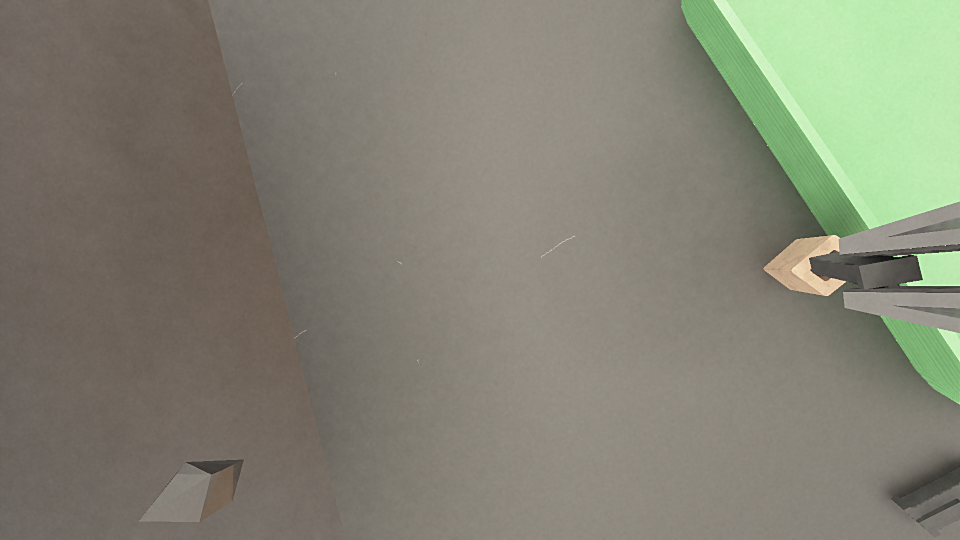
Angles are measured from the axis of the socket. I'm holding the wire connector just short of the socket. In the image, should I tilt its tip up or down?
Down
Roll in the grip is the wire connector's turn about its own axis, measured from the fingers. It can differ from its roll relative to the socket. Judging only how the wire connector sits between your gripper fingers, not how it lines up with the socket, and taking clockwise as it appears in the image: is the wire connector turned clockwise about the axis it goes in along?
No
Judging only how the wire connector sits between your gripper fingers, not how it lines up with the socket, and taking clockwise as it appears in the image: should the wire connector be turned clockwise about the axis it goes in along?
Yes
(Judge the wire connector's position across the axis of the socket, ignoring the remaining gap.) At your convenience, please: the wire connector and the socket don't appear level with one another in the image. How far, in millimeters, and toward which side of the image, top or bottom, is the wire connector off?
Toward the top, 1 mm
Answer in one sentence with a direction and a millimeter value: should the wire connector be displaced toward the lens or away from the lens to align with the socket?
It should be displaced 1 mm away from the lens.
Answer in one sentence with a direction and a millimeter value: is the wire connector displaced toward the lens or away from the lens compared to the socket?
It is displaced 1 mm toward the lens.
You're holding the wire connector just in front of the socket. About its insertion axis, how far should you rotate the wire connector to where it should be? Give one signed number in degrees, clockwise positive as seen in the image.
-34°
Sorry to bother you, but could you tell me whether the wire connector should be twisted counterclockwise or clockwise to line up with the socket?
Counterclockwise
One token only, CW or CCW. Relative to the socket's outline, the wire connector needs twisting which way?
CCW
